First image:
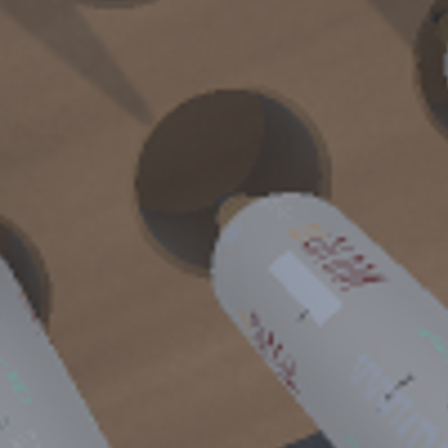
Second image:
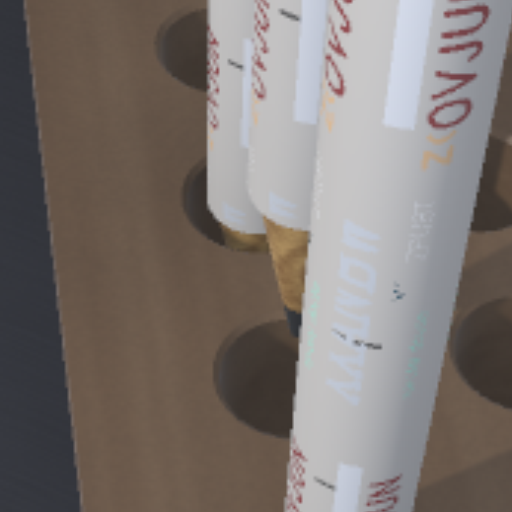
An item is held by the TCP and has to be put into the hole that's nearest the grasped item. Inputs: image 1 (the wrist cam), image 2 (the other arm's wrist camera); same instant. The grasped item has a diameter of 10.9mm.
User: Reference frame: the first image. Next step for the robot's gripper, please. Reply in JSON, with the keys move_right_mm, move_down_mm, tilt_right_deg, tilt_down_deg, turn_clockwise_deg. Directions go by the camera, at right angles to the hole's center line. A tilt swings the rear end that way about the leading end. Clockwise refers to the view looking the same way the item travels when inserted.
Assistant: {"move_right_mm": 1.4, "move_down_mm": -0.4, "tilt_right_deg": 0, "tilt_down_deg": 0, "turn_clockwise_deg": 0}
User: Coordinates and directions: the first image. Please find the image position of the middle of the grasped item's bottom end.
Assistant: [224, 200]
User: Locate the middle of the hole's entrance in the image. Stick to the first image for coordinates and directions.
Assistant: [230, 182]
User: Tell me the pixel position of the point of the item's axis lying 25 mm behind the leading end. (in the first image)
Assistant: [301, 281]
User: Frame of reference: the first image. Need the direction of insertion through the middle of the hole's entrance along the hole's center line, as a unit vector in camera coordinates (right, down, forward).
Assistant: [0.00, -0.19, 0.98]
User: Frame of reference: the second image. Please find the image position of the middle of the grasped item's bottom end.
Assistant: [296, 332]
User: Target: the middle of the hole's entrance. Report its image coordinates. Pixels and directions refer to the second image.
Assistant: [294, 373]
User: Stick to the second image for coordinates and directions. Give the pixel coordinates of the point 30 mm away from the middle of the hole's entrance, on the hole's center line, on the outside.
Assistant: [311, 161]
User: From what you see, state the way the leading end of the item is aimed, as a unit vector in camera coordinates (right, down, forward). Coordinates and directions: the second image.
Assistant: [-0.04, 0.58, 0.81]
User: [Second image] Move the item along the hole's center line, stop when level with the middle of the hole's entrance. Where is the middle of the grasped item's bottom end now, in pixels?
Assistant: [293, 361]
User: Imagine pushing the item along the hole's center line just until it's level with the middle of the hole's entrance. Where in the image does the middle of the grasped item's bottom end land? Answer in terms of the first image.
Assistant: [212, 187]
